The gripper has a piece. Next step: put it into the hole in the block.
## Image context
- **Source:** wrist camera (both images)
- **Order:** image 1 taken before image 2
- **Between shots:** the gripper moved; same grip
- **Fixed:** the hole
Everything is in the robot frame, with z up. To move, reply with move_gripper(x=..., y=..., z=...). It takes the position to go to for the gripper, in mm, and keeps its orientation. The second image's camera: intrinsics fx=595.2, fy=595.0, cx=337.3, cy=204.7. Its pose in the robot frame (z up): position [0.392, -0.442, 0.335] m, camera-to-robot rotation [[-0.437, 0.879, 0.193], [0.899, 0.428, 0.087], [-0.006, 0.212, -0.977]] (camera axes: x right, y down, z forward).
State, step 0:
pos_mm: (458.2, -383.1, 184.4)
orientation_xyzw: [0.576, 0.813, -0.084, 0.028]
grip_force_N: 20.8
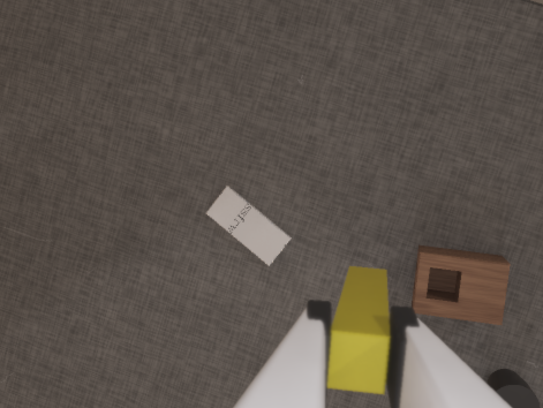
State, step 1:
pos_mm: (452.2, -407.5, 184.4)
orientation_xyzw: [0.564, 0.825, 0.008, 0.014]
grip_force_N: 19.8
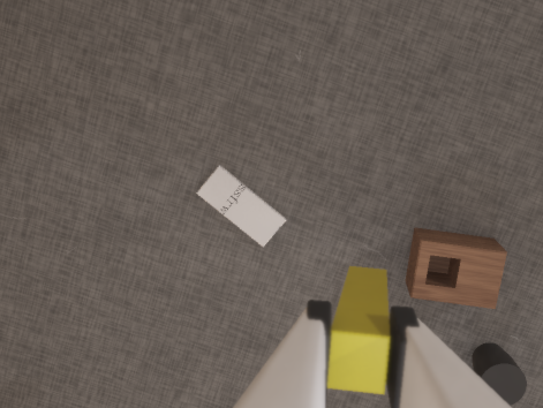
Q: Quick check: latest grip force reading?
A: 19.8 N

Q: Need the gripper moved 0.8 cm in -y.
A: move_gripper(x=452.2, y=-415.5, z=184.4)
